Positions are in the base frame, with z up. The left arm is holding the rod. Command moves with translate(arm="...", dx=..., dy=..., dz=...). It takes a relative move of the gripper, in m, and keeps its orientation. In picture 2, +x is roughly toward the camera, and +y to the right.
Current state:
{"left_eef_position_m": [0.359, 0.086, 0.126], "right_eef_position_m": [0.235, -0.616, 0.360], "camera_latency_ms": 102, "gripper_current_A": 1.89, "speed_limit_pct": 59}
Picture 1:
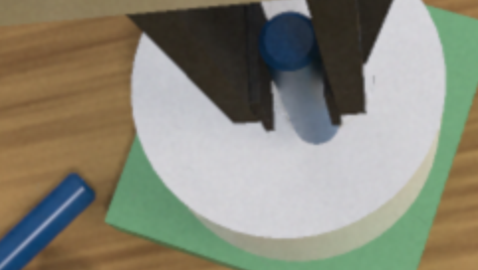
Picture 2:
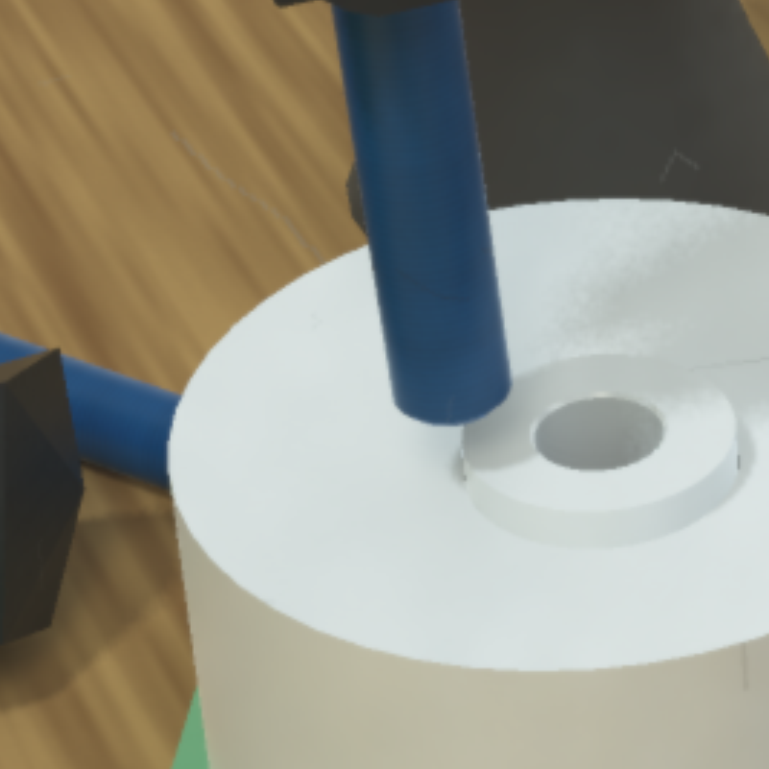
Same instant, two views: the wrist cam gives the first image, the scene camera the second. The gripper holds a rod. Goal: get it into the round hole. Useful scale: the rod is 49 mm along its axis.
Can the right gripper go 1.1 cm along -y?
translate(arm="right", dx=0.000, dy=-0.011, dz=0.000)
